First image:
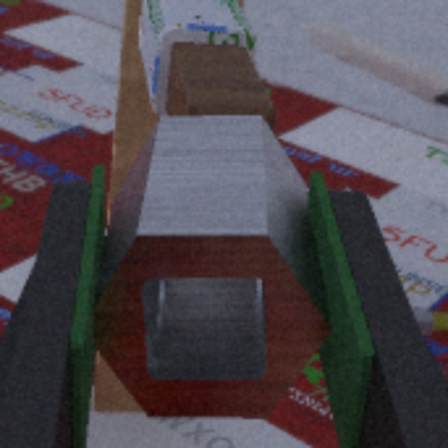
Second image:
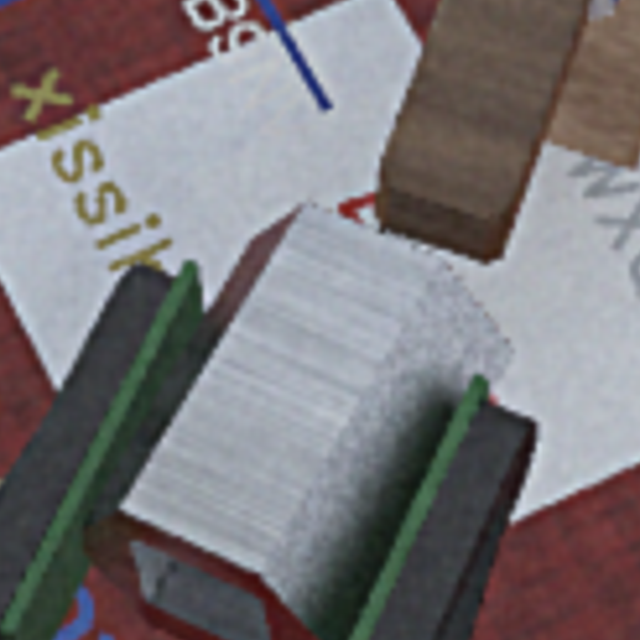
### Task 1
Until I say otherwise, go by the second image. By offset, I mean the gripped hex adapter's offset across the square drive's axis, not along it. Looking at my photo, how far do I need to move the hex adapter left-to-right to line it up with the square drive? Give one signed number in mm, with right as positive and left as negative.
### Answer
+2 mm
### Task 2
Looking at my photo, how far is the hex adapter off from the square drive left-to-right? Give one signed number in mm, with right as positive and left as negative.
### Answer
-2 mm
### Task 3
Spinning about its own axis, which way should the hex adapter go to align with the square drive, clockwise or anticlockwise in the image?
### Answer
It should go clockwise.
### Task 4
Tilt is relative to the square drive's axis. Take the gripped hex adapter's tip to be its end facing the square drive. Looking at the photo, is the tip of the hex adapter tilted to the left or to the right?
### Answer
To the right.
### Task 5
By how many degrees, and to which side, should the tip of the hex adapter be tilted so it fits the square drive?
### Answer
9° to the left
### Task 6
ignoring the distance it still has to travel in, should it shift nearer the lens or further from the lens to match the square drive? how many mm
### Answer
nearer the lens, 4 mm
